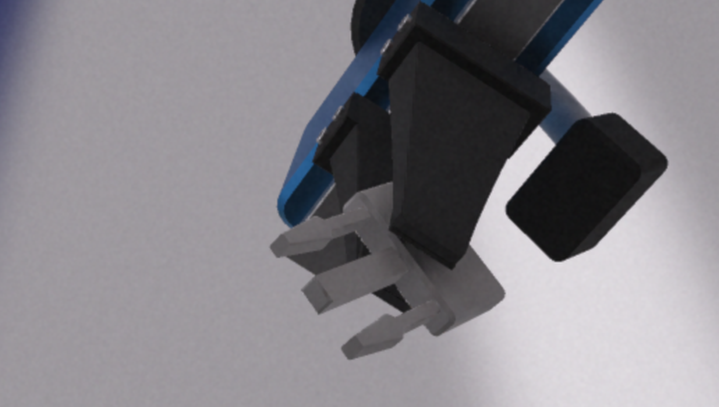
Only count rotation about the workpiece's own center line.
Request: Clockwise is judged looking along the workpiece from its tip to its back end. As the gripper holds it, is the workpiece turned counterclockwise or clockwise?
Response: Clockwise
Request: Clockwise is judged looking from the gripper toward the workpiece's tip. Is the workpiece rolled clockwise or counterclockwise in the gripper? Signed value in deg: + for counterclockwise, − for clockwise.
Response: 6.9
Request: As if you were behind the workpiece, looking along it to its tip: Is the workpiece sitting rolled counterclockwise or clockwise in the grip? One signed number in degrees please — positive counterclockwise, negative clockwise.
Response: 6.9
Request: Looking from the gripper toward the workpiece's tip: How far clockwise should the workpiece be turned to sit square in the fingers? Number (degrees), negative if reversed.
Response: 6.9
